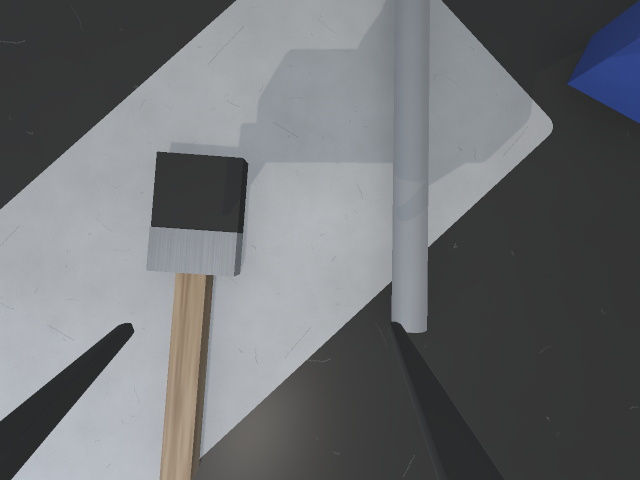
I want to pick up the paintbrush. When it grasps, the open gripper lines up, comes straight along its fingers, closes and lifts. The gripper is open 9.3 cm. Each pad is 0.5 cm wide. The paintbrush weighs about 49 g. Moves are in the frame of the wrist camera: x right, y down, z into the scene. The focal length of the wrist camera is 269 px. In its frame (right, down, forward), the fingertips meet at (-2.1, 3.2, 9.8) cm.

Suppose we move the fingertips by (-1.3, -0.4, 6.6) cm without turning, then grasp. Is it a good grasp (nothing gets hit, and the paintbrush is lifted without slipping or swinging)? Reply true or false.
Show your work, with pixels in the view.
Open fingertips: (186, 285) and (339, 285)
Their height above the table: 0.8 cm
Way in: a finger hits the paintbrush at (182, 293).
Answer: false
